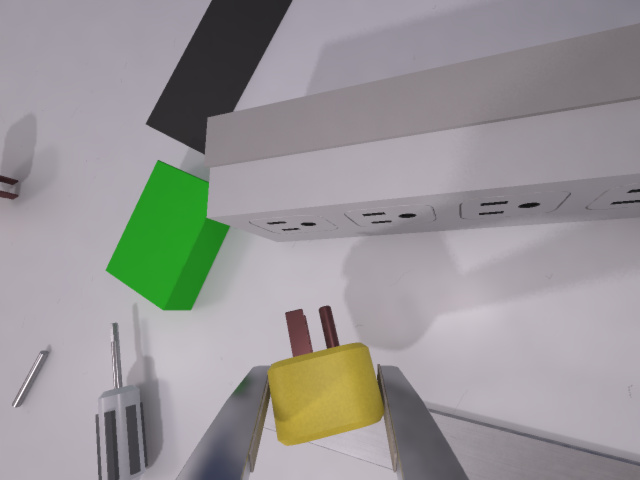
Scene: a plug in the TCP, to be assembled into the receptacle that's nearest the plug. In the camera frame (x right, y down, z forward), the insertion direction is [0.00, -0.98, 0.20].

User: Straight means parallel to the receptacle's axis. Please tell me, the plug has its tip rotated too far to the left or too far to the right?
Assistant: Too far to the left.

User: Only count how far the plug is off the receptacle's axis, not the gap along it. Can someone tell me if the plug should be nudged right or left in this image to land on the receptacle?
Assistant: It should be nudged left.

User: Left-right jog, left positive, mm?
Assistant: 6 mm

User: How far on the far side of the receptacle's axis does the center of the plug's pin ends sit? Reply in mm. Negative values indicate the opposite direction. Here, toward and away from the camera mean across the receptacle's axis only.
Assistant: -5

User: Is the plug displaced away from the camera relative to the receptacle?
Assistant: No

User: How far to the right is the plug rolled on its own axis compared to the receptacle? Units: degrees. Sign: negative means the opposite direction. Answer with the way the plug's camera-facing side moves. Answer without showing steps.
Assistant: 20

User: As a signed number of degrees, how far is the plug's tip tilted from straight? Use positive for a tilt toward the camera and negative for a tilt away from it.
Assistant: -13°

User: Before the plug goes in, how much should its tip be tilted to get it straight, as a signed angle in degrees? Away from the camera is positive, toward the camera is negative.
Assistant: -13°

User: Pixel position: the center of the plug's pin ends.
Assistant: [309, 310]

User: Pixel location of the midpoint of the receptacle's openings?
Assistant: [295, 225]

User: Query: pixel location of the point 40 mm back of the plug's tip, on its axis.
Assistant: [333, 427]

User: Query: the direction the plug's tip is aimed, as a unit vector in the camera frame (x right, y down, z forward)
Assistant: [-0.23, -0.90, 0.38]

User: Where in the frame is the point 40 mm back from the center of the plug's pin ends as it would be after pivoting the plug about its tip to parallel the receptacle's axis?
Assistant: [307, 425]

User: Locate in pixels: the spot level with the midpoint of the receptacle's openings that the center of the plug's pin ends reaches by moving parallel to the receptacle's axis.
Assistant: [310, 222]
